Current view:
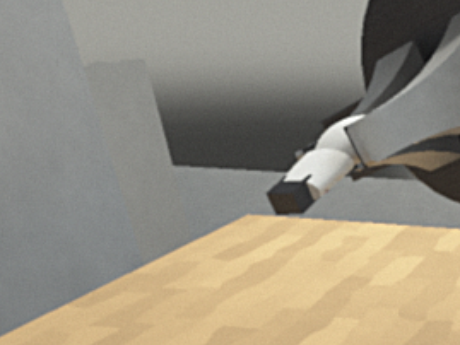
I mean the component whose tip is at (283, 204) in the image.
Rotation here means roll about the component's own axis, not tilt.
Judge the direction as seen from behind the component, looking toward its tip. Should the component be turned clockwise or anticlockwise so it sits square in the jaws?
Clockwise

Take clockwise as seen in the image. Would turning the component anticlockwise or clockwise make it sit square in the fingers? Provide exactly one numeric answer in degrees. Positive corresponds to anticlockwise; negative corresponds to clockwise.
18

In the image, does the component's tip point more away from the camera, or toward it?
Toward

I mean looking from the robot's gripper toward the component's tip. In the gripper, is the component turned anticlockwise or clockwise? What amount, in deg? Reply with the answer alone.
Anticlockwise, 18 deg
